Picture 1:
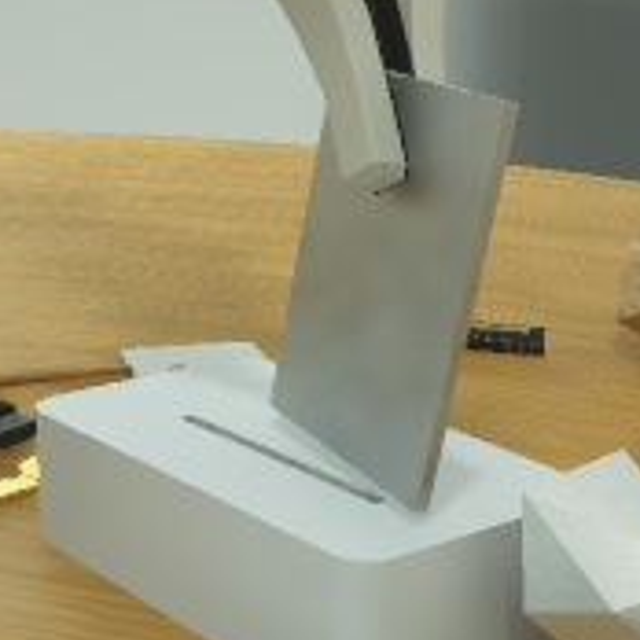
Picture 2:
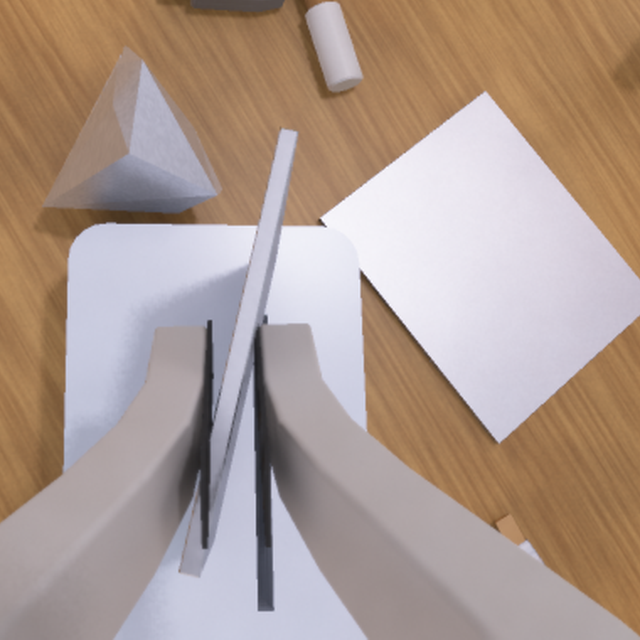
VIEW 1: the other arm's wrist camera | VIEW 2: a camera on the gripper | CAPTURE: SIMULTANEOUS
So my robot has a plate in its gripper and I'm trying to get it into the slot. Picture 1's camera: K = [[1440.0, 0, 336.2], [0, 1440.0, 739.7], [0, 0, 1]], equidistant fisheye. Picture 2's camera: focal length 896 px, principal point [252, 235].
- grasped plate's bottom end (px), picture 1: [341, 454]
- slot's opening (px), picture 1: [276, 455]
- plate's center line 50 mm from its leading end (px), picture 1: [398, 179]
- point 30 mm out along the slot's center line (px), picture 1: [280, 296]
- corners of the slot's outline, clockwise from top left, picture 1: [178, 417], [191, 414], [388, 500], [375, 504]
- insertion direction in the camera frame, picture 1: [-0.04, 0.86, 0.52]
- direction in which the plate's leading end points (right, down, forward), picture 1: [-0.19, 0.86, 0.47]
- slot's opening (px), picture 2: [262, 457]
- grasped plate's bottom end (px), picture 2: [240, 391]
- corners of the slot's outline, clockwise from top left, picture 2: [252, 313], [267, 313], [274, 610], [257, 611]
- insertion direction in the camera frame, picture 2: [-0.16, 0.21, 0.97]
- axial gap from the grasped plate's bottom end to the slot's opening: 3.0 mm
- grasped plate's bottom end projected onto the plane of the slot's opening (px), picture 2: [238, 392]
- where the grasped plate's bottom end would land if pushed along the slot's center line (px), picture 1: [340, 470]

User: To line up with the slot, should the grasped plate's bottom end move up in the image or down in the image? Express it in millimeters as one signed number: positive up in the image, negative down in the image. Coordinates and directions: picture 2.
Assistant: -12.5

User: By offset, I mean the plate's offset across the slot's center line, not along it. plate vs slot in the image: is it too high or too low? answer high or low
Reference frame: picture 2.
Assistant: high

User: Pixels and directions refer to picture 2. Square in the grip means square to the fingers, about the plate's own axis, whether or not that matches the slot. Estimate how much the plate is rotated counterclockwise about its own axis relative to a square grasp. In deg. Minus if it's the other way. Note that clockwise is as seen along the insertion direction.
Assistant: -13.9

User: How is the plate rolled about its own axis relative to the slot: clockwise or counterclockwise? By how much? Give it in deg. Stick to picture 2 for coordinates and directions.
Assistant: clockwise, 13.9°

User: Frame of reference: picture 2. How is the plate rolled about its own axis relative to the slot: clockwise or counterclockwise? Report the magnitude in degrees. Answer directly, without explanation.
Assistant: clockwise, 13.9°

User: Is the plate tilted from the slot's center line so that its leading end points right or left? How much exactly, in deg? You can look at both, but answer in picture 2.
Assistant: right, 8.1°

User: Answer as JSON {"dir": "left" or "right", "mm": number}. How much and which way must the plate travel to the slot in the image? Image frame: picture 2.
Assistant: {"dir": "right", "mm": 4.8}

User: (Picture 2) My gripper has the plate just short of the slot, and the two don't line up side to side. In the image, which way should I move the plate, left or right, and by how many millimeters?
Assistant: Right, 4.8 mm

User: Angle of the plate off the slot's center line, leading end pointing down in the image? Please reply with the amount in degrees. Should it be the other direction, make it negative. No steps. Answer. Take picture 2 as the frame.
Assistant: 3.4

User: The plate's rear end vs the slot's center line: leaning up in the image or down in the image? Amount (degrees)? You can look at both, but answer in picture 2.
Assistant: up, 3.4°

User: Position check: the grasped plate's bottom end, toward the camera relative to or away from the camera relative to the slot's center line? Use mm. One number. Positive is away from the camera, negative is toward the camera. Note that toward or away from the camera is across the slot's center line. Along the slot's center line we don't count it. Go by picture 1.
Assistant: -6.5

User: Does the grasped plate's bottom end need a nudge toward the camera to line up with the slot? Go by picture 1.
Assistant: no
